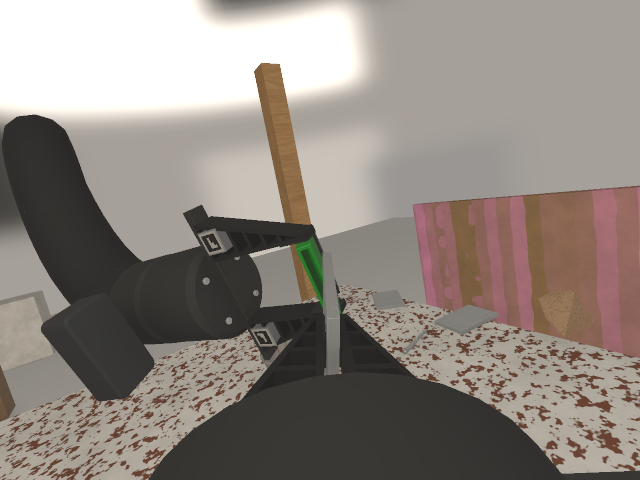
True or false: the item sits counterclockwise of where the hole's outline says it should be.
False.
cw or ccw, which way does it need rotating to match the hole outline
ccw
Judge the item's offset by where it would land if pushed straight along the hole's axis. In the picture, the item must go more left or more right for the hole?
More left
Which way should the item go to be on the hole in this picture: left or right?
left
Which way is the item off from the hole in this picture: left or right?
right
